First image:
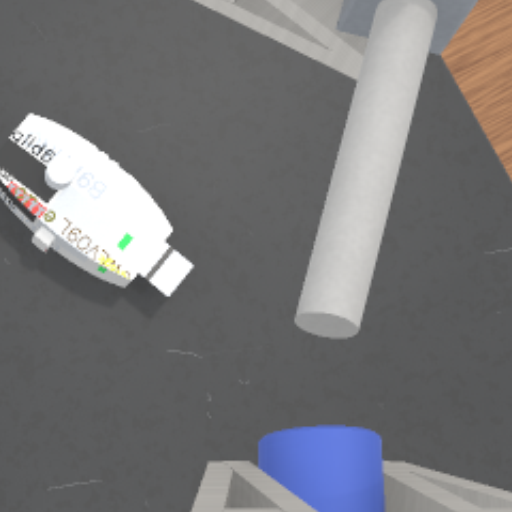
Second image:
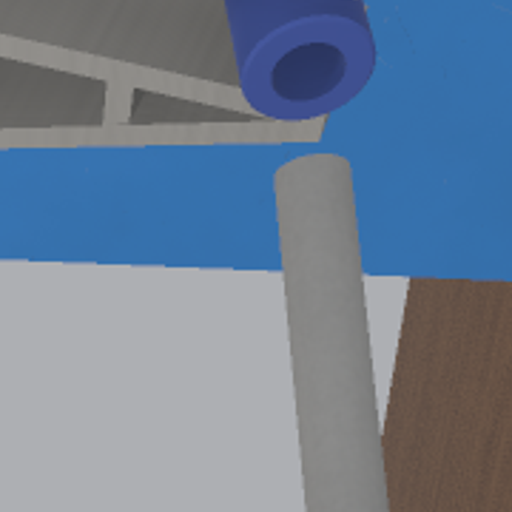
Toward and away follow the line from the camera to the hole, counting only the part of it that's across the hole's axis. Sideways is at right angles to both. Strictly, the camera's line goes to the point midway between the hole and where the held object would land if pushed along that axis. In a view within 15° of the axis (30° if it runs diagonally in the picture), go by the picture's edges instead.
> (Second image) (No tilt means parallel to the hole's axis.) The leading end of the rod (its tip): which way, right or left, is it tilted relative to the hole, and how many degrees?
Right, 6°

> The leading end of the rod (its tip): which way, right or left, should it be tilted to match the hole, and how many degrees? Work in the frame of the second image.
Left, 6°

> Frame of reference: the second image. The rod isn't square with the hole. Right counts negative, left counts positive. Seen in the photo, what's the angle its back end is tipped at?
6°

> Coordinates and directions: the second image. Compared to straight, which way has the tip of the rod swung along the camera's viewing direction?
Toward the camera

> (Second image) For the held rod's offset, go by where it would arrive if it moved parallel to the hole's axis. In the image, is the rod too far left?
Yes

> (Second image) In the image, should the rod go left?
No

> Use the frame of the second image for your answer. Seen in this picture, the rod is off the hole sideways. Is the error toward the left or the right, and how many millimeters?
Toward the left, 1.7 mm
